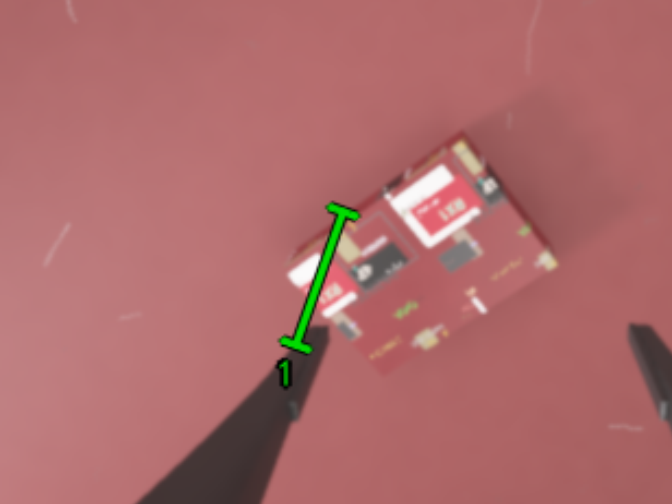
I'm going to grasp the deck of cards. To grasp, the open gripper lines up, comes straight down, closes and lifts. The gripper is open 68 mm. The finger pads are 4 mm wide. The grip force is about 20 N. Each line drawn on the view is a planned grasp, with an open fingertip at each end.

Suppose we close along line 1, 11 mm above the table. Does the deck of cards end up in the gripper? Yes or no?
No
